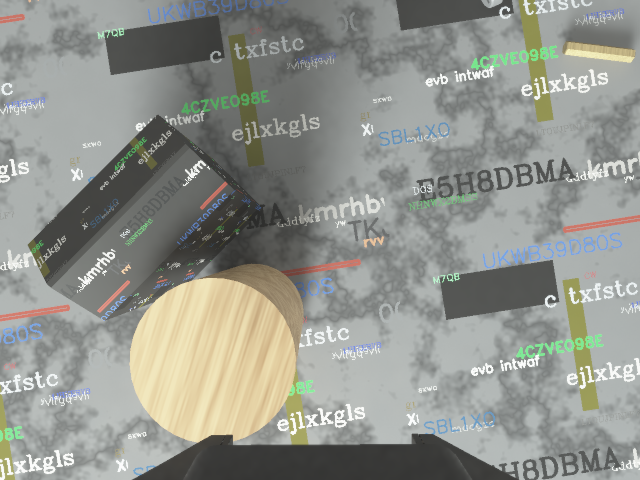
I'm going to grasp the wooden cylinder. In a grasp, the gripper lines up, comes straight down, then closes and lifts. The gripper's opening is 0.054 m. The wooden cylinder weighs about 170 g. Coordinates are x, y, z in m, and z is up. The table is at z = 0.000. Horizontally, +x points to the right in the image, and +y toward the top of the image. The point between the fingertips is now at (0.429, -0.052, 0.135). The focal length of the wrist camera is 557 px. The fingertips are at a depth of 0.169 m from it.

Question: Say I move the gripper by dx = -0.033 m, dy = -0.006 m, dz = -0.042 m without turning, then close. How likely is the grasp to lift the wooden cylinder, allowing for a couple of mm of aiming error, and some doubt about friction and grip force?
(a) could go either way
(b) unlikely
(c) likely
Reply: b

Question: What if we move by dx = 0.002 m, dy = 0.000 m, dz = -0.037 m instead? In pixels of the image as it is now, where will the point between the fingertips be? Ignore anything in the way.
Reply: (325, 408)
